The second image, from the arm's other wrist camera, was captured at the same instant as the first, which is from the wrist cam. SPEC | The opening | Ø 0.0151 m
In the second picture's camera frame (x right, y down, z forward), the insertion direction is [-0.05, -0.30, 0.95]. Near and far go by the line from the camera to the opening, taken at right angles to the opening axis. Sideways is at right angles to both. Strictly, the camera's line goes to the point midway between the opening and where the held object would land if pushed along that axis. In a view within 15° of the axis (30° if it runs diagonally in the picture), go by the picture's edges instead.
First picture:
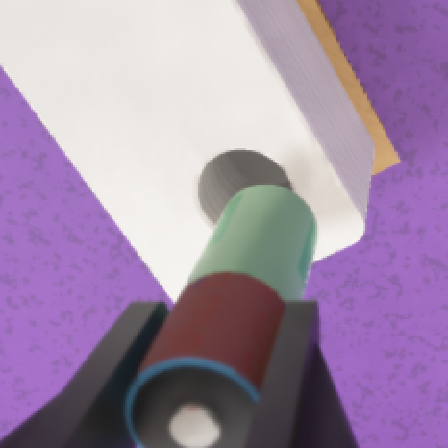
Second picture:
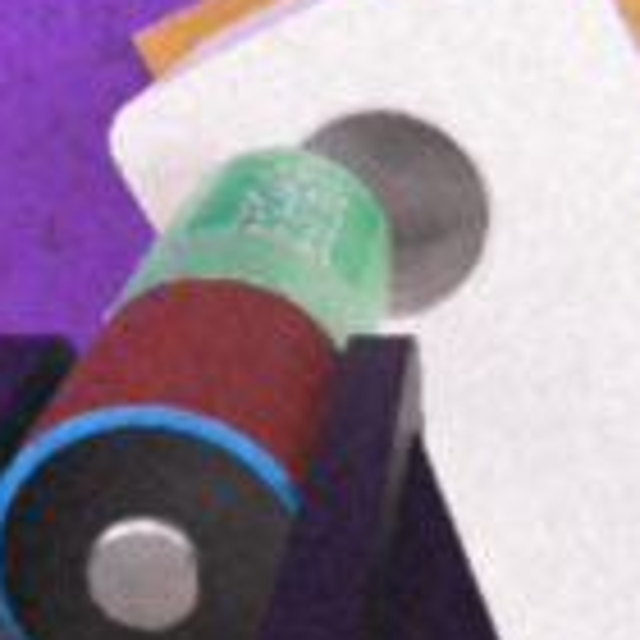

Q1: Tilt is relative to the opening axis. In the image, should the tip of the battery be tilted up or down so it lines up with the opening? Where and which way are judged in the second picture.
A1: down
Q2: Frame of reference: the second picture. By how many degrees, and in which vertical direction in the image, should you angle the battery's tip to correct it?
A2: 2° down
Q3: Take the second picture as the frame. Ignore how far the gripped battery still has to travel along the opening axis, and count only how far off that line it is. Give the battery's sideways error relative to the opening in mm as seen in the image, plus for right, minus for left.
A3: -6 mm
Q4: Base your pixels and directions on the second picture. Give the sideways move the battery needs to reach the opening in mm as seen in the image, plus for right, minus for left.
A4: +6 mm
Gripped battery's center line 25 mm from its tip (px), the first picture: x=240, y=307
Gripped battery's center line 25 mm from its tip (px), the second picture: x=229, y=377
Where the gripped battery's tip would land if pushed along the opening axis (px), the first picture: x=280, y=198
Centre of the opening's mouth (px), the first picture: x=245, y=196
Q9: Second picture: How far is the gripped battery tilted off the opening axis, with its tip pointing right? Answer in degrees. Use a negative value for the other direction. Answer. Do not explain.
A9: 0
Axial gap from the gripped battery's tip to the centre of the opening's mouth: 12 mm
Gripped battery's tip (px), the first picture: x=270, y=229
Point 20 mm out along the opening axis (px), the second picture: x=358, y=287
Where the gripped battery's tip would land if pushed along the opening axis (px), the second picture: x=301, y=215
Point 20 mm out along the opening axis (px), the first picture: x=221, y=252
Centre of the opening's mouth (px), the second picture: x=381, y=218
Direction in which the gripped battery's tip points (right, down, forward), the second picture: [-0.05, -0.34, 0.94]
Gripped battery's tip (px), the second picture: x=282, y=253
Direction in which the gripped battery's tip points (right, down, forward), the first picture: [0.00, -0.48, 0.88]
